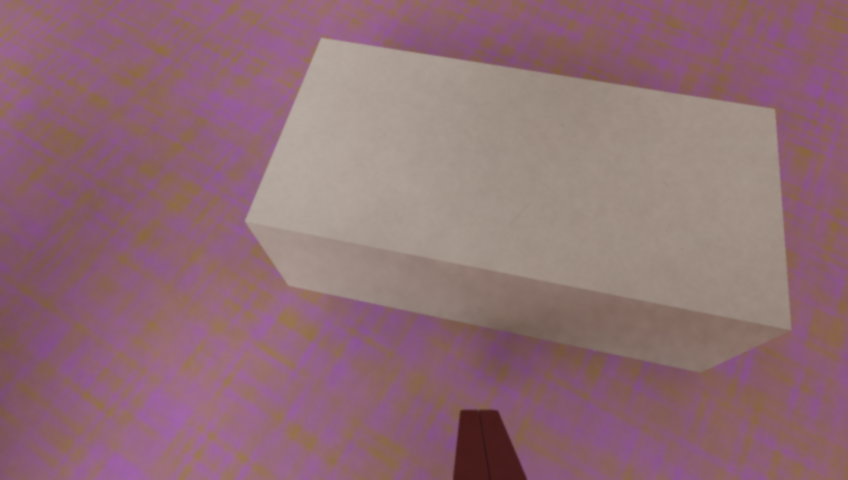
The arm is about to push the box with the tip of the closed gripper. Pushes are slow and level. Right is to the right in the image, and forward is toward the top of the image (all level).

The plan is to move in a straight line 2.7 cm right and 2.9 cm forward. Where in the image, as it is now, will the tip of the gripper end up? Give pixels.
[599, 282]

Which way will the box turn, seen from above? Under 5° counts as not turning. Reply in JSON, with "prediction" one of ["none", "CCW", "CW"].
{"prediction": "CCW"}
